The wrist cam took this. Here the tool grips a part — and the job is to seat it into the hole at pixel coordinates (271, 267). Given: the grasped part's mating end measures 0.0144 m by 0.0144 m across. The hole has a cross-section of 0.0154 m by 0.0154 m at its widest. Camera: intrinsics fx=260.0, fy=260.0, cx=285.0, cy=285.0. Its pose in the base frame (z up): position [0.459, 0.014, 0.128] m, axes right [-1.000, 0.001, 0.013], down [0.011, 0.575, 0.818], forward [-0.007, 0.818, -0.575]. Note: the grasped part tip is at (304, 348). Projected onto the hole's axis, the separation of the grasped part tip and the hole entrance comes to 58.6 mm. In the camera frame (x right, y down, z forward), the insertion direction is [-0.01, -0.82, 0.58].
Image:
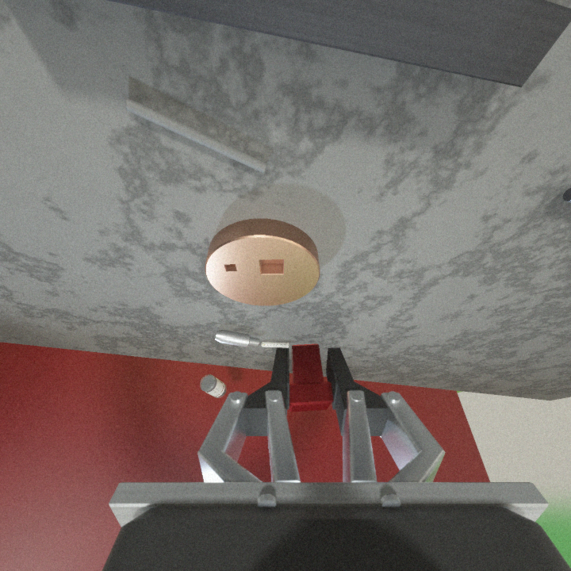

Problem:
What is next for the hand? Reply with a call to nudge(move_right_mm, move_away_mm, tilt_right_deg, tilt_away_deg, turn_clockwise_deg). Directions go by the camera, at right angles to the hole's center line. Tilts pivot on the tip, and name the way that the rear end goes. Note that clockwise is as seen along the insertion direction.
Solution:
nudge(-19.1, 0.6, -3, -1, 0)
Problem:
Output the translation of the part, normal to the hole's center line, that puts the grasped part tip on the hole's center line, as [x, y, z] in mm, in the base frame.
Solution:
[19.1, 0.8, 0.0]
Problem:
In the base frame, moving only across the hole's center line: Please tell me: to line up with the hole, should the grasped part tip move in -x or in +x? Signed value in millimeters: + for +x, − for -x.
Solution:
19.1
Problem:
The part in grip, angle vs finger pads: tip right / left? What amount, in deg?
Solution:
Left, 3.2°
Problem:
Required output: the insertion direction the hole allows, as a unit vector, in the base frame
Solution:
[0.00, 0.00, -1.00]
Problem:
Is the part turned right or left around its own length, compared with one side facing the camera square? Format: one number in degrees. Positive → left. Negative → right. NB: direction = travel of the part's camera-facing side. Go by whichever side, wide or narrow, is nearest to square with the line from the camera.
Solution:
-5.6
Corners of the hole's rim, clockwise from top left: (259, 260), (283, 259), (283, 274), (261, 274)
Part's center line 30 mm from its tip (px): (310, 407)
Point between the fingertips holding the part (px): (307, 360)
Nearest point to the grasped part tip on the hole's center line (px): (269, 349)
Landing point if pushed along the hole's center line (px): (299, 266)
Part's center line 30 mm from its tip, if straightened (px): (307, 407)
